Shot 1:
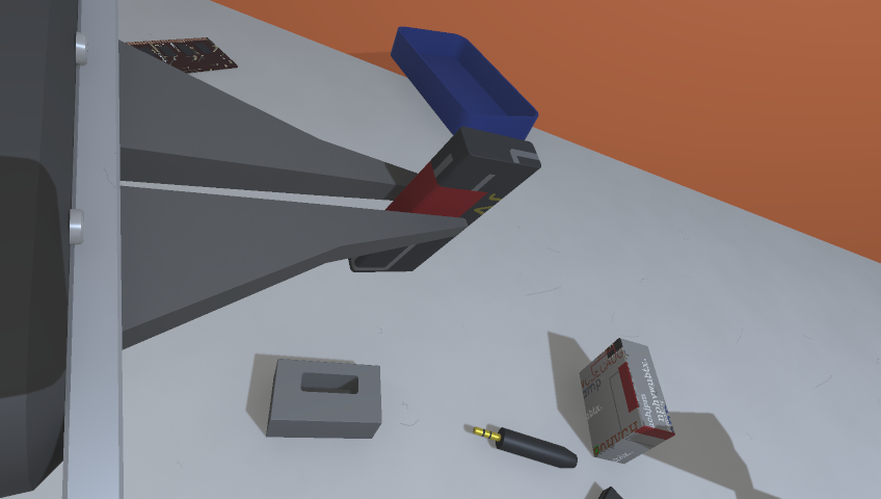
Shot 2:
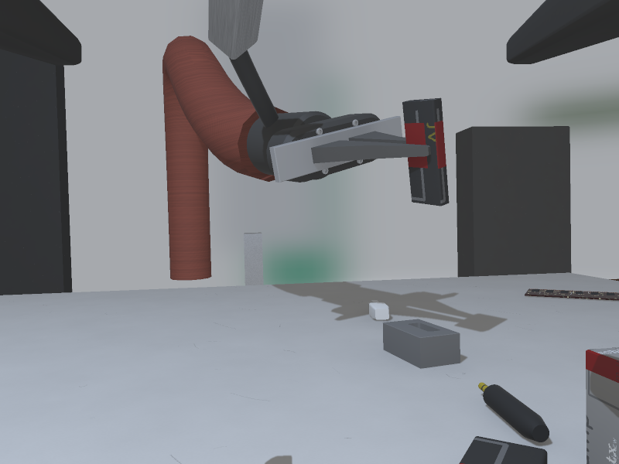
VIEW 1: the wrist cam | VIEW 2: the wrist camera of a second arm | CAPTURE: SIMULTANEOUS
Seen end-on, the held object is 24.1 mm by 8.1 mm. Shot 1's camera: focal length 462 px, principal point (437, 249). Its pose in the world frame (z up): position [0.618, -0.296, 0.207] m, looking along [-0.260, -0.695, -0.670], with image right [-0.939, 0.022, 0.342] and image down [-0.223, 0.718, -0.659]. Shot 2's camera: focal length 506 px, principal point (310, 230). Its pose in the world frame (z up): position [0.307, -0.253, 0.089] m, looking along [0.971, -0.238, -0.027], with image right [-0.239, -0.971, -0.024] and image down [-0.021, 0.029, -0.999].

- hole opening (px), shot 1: (330, 383)
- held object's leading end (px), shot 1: (381, 260)
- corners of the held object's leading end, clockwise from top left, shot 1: (345, 249), (408, 250), (414, 271), (350, 272)
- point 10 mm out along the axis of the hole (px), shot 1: (334, 372)
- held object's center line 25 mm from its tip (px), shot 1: (420, 224)
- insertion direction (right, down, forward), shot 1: [-0.34, 0.66, 0.67]
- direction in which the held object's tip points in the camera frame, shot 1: [-0.55, 0.44, 0.71]
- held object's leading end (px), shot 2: (430, 202)
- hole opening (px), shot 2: (423, 327)
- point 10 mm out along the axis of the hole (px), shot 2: (423, 311)
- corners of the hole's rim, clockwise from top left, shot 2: (407, 323), (419, 322), (441, 330), (428, 331)
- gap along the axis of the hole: 77.8 mm
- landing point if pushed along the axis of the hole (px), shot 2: (432, 326)
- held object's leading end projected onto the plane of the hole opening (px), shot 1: (335, 373)

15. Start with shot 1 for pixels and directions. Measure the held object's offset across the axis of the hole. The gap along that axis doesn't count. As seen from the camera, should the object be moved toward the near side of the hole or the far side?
near

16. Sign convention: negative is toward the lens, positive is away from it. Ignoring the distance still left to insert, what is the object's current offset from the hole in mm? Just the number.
5.0

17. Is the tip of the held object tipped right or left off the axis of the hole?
left

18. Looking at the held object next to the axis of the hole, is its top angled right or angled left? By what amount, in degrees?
15° right

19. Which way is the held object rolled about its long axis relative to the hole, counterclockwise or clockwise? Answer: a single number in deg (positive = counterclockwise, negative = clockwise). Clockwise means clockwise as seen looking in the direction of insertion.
17

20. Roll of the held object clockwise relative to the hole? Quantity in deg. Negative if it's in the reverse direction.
-17

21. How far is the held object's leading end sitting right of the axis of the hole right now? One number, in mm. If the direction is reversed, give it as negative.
0.5

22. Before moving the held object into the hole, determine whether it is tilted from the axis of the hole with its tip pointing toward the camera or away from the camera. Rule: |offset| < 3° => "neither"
away

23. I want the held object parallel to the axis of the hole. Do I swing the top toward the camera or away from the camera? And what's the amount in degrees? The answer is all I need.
8° away

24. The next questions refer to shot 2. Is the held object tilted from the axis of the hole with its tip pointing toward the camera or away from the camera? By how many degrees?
17° away

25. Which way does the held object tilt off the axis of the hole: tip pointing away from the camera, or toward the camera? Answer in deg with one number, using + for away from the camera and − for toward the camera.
17
